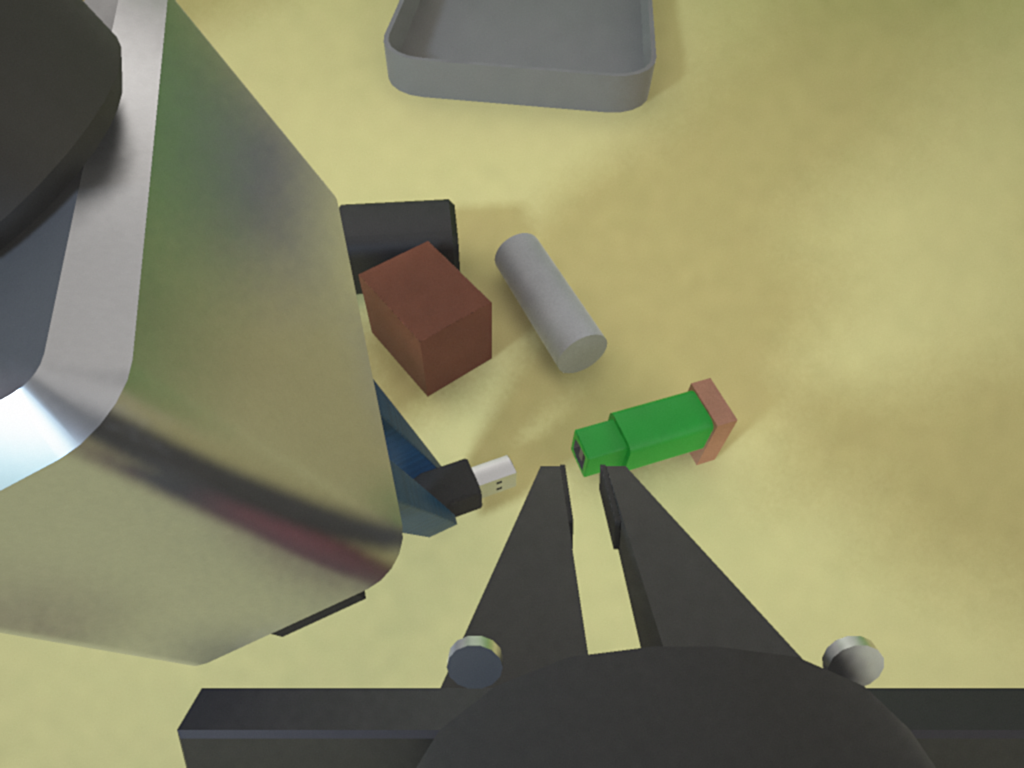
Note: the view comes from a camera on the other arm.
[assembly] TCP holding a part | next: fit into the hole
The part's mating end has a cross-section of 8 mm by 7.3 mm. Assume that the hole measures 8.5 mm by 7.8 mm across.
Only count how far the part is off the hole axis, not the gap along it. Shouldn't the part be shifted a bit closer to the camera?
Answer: No

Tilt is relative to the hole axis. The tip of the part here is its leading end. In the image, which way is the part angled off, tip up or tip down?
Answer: Tip up

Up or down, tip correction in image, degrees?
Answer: Down 3°

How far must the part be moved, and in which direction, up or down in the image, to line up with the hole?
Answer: 1.2 mm down
